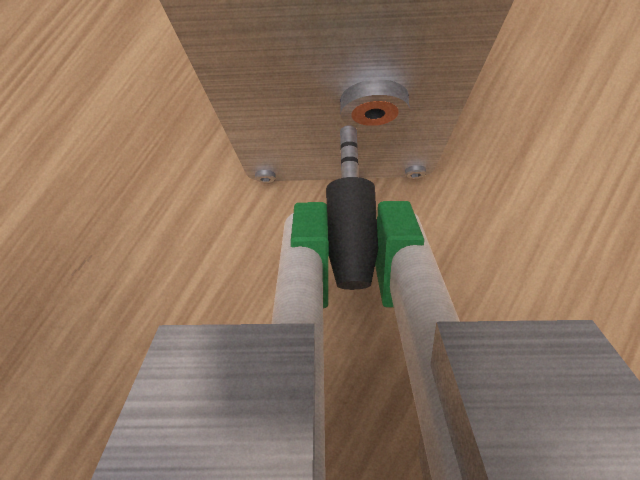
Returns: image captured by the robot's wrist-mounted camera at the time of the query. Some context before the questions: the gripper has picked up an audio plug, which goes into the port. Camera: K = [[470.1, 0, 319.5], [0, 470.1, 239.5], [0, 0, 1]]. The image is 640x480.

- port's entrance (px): (374, 113)
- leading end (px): (348, 128)
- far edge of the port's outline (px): (374, 119)
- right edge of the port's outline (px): (385, 113)
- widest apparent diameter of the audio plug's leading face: 12 px
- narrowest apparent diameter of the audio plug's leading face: 7 px
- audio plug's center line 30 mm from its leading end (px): (353, 264)
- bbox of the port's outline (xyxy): [364, 108, 385, 119]
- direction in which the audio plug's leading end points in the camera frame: [-0.01, -0.94, 0.35]
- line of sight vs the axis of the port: 60°
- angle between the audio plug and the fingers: 39°
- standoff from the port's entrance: 2.1 mm
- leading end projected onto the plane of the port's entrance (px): (348, 119)
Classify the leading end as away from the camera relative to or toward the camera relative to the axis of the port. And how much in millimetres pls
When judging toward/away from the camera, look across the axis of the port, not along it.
away, 1.6 mm
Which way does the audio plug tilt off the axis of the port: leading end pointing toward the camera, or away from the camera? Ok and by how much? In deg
away, 5°
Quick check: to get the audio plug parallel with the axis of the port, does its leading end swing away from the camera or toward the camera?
toward
